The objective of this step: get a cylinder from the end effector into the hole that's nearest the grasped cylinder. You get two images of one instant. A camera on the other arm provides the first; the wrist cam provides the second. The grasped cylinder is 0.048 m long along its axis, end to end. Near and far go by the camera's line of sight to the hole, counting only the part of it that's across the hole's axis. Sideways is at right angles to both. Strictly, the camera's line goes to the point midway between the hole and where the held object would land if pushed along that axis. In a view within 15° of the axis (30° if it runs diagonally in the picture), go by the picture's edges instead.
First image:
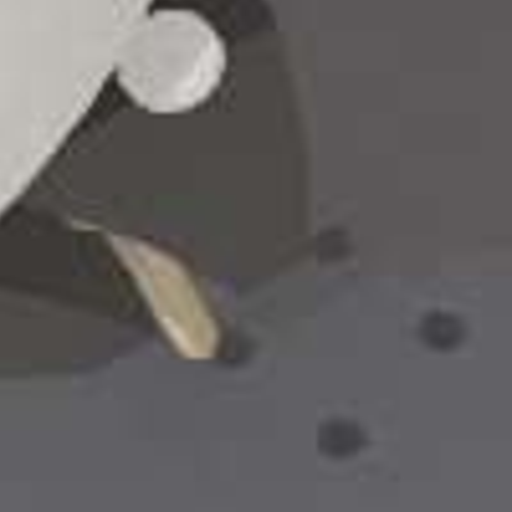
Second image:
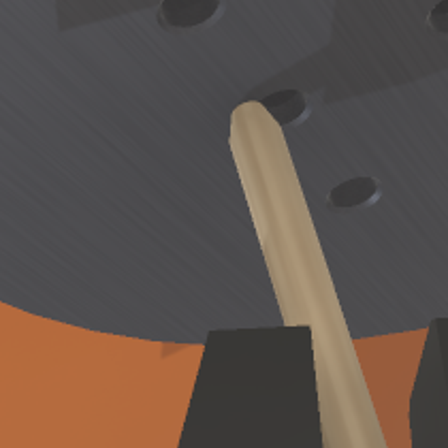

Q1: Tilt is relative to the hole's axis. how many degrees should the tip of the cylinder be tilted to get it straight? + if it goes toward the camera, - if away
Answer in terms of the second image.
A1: -2°
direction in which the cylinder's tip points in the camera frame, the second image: [-0.17, -0.84, 0.51]
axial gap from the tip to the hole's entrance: 0 mm
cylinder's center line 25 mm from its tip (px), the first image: (140, 246)
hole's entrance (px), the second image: (281, 112)
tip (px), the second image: (247, 112)

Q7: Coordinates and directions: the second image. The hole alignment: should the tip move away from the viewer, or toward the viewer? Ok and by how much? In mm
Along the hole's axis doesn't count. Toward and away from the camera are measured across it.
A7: away, 2 mm

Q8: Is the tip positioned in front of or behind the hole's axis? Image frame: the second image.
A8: in front
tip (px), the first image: (202, 347)
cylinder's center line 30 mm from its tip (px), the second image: (351, 438)
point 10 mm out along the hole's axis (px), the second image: (314, 206)
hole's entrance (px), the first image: (231, 346)
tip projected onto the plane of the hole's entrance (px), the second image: (247, 110)
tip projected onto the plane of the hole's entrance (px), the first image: (203, 348)

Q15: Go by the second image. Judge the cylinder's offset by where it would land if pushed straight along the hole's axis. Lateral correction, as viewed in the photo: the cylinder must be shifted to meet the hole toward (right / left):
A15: Right

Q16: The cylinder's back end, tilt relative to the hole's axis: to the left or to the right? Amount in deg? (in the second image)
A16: left, 1°

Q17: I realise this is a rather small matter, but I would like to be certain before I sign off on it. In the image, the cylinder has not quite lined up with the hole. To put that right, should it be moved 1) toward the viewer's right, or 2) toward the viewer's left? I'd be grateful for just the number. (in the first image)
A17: 1
